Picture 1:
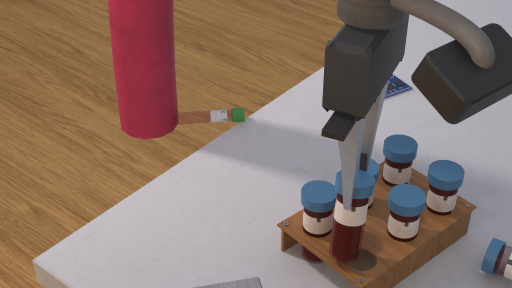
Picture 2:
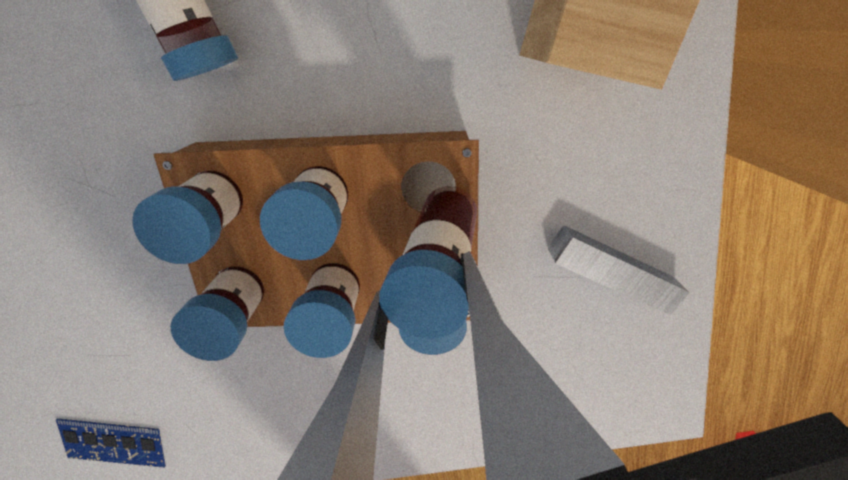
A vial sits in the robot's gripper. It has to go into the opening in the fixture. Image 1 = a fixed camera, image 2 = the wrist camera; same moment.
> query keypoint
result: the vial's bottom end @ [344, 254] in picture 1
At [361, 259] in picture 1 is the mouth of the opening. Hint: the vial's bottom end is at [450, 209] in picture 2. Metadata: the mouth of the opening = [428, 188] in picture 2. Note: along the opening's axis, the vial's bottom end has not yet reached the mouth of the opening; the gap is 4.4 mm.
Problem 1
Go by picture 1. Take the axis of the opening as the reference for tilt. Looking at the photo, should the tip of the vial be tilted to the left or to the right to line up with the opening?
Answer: To the right.
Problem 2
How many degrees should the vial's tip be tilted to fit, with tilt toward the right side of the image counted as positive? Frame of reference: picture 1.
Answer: 2.8°
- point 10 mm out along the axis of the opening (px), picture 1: [361, 250]
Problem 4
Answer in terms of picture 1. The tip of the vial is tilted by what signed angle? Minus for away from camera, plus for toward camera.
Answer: +10.4°
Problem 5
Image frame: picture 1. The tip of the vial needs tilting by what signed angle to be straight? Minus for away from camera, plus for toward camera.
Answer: -10.4°
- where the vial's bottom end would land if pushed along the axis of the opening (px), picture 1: [343, 258]
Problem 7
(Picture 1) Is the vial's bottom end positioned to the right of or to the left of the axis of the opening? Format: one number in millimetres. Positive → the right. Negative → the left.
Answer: -13.9
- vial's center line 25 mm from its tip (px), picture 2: [443, 235]
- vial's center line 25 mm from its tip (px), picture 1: [348, 228]
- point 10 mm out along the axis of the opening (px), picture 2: [428, 195]
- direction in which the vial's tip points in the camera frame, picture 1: [-0.07, 0.90, 0.44]
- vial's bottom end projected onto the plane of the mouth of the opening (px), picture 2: [450, 206]
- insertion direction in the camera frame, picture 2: [0.01, -0.43, 0.90]
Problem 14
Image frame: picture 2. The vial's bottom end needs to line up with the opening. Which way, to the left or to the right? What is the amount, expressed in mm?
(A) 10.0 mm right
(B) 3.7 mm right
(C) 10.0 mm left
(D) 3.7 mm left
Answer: C
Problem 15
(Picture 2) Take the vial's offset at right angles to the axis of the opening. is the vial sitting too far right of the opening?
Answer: yes
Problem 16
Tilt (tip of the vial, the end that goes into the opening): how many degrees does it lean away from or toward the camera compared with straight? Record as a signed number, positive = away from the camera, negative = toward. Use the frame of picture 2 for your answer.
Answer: -4.3°
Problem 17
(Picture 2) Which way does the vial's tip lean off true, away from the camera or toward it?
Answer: Toward
